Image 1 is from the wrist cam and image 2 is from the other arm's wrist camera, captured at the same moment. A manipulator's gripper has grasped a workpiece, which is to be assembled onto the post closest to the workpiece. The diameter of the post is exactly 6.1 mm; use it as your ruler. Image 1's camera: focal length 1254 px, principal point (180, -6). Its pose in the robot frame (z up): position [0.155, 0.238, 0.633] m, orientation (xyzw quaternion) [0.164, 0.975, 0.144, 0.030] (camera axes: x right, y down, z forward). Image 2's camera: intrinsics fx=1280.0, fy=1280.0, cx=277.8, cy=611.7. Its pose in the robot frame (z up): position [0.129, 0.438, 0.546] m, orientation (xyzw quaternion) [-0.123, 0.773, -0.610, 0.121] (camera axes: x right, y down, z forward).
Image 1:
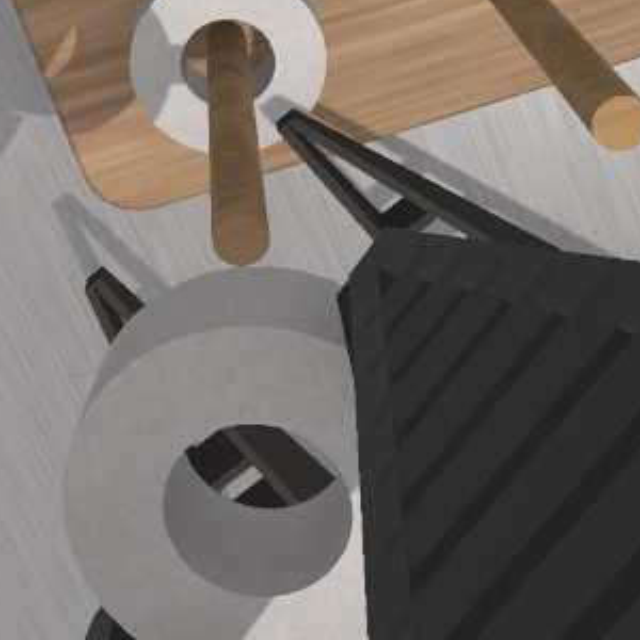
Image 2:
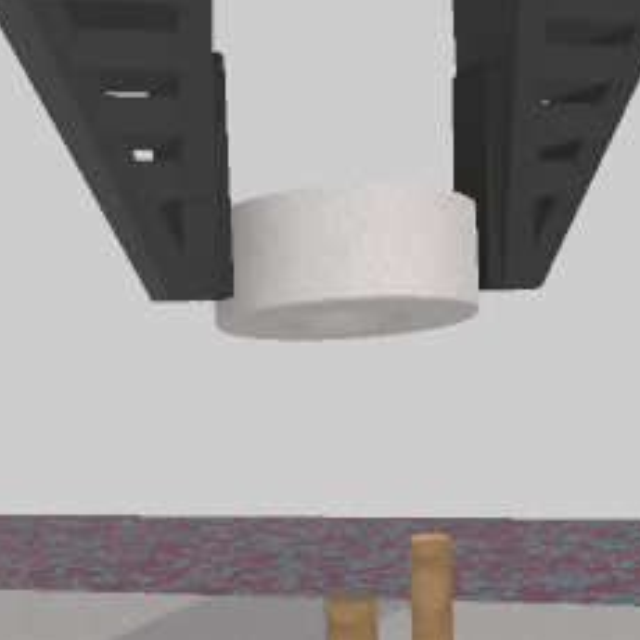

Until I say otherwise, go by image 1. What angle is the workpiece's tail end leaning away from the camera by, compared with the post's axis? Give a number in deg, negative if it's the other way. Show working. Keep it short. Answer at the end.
If it were straight, the workpiece would be seen about 36° from end-on
It's seen about 30° from end-on
Its tail end leans 36 - 30 = 6° closer to the camera, so its leading end points farther from the camera
Answer: -6

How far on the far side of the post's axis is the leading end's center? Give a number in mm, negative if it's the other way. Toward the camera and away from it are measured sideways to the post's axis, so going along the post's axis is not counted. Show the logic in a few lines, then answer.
Image 1: leading end at (264, 431), post at (240, 240)
Image 2: leading end at (346, 321), post at (350, 598)
Let g be the gap along the axis, d the offset away from image 1's camera, and s the offset to the right in image 1
s ≈ 0.8 mm
In image 1 it looks 15.4 mm out along the axis: 0.47 g + 0.88 d - 0.01 s = 15.4
In image 2 it looks 30.4 mm out along the axis: 0.98 g - 0.19 d - 0.11 s = 30.4
Solving: g = 31.3 mm, d = 0.8 mm
Answer: 0.8

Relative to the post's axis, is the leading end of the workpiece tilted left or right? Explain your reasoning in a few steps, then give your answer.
Leading end at (264, 431)
10 mm back along its center line: (257, 502)
If it were straight, that would be at (272, 516)
The difference has a component of 13.2 px left
At about 13.56 px/mm, that's 13.2 / 13.56 = 1.0 mm
Its tail end leans asin(1.0 / 10) = 6° that way, so its leading end points right
Answer: right
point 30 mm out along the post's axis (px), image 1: (253, 414)
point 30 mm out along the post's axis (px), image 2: (344, 334)
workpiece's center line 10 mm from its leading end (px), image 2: (342, 229)
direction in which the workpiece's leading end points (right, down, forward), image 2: [0.05, 1.00, 0.07]
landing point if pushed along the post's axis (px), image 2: (353, 599)
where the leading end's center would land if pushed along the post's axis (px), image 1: (248, 245)

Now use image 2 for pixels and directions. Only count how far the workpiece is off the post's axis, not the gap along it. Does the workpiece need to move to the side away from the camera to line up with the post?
Yes

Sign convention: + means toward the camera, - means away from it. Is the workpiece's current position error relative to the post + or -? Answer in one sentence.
The error is +.

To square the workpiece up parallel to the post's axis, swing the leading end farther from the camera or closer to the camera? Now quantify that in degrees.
9° farther

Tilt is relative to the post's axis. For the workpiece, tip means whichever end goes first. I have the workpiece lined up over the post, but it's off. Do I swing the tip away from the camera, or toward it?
Away from the camera.
